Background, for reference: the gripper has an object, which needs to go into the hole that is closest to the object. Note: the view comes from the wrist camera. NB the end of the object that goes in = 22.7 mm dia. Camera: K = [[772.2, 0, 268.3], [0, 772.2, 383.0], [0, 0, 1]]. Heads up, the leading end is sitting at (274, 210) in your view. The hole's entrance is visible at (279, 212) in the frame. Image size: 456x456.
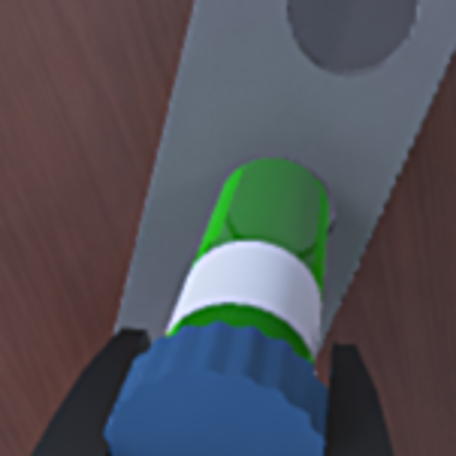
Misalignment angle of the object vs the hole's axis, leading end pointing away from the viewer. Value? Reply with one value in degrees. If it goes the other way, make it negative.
0.0
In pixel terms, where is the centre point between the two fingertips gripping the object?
(240, 347)
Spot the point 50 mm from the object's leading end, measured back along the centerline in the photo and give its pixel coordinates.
(243, 343)
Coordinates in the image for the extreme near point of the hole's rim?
(291, 160)
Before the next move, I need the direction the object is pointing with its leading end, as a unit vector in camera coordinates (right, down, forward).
[0.10, -0.59, 0.80]
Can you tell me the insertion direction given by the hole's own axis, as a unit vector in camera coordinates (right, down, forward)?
[0.10, -0.59, 0.80]
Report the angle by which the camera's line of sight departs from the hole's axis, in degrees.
24.3 deg
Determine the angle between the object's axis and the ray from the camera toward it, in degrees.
24.2 deg
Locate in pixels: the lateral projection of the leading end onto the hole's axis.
(277, 218)
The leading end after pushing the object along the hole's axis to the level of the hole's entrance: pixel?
(275, 205)
